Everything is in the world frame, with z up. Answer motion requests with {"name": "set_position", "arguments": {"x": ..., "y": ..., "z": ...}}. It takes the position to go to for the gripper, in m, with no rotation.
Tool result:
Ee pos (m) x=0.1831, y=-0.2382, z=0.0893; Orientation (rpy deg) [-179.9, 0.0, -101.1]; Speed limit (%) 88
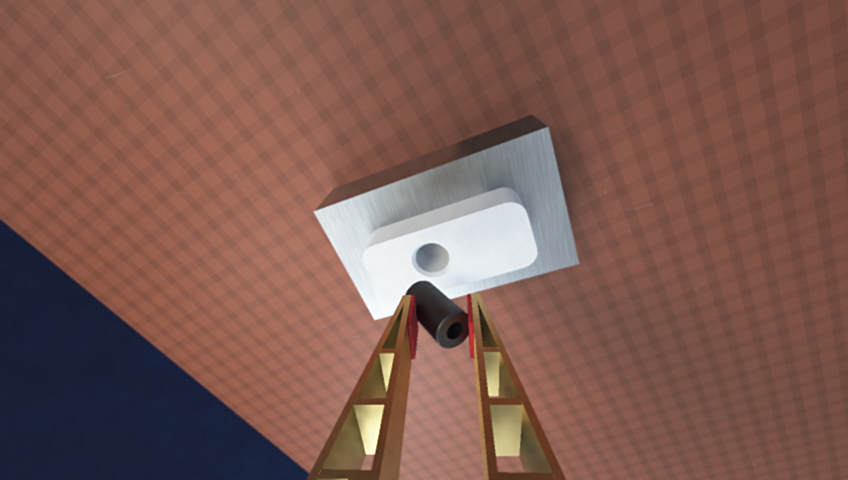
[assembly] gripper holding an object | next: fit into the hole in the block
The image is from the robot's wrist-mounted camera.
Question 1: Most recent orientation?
[-179.9, 0.0, -101.1]
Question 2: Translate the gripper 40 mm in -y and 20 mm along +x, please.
{"name": "set_position", "arguments": {"x": 0.2031, "y": -0.2782, "z": 0.0893}}
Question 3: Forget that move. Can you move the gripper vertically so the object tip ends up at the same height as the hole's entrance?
{"name": "set_position", "arguments": {"x": 0.1831, "y": -0.2382, "z": 0.0686}}
